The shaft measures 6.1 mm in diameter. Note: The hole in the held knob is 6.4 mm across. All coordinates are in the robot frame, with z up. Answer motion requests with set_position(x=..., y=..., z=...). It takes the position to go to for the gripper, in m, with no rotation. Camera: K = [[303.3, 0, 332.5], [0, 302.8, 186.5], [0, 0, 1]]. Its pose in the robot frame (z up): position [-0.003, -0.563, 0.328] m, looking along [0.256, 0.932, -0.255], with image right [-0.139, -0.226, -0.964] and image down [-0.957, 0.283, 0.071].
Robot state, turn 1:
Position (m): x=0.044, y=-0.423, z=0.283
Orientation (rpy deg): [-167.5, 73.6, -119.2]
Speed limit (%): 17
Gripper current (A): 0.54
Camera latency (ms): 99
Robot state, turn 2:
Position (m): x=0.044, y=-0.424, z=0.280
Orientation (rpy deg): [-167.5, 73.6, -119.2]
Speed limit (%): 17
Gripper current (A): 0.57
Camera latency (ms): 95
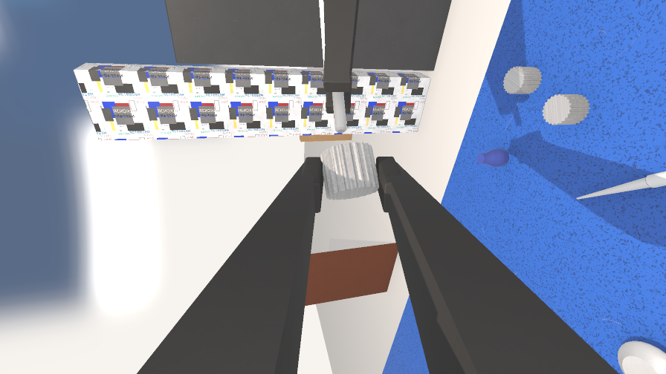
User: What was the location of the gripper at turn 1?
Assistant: x=0.044, y=-0.423, z=0.283

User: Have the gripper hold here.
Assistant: set_position(x=0.044, y=-0.424, z=0.280)

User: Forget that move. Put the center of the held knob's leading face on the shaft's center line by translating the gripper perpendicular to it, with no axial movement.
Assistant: set_position(x=0.044, y=-0.421, z=0.281)

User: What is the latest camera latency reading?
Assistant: 95 ms
